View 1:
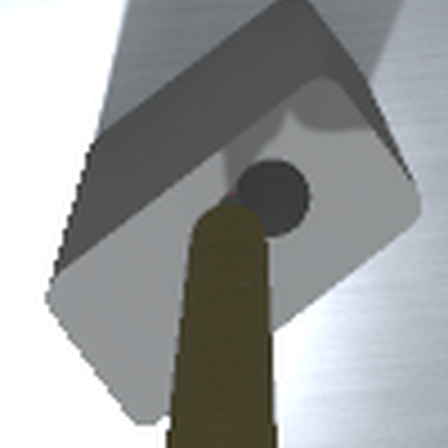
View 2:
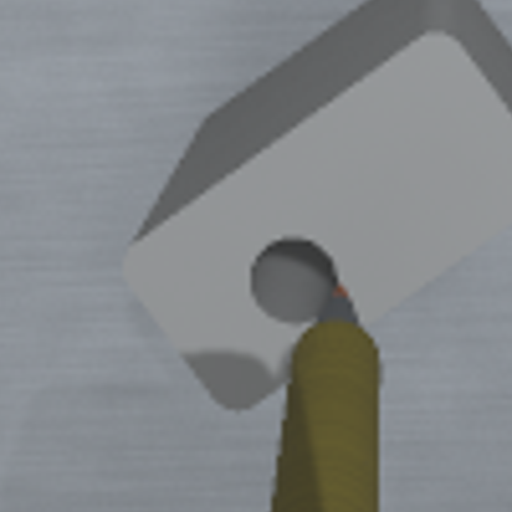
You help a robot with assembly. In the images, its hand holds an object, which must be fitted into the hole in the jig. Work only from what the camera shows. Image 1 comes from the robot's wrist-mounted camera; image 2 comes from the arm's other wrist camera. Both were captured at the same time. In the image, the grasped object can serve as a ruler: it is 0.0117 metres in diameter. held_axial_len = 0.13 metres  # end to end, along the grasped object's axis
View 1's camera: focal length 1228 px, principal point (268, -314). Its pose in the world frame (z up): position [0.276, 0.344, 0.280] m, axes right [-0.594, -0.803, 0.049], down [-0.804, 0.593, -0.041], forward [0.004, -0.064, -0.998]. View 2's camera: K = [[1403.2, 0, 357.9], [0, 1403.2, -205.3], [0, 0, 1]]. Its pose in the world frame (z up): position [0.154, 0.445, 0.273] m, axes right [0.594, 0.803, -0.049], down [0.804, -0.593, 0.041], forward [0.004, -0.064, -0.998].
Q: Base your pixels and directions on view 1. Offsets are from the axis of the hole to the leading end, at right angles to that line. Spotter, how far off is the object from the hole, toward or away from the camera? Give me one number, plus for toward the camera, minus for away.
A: +1.6 mm
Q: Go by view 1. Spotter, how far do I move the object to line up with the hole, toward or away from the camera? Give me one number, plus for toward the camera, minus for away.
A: -1.6 mm
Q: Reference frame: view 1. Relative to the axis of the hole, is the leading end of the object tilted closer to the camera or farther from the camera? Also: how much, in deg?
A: farther, 2 degrees
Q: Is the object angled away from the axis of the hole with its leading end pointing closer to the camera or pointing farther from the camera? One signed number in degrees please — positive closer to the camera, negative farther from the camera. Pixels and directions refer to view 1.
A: -2
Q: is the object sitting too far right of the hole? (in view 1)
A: no
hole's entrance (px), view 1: (272, 197)
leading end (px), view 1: (230, 193)
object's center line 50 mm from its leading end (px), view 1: (225, 323)
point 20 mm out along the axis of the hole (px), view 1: (278, 247)
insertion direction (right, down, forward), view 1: [-0.05, 0.04, 1.00]
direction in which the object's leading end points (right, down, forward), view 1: [-0.02, 0.08, 1.00]
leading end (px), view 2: (341, 288)
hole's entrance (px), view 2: (293, 281)
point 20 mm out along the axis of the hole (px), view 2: (279, 339)
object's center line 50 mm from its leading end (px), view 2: (327, 482)
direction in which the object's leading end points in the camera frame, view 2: [0.02, -0.08, 1.00]
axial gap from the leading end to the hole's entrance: 0.2 mm
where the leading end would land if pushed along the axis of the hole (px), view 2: (341, 288)
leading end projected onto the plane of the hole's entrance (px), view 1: (230, 193)
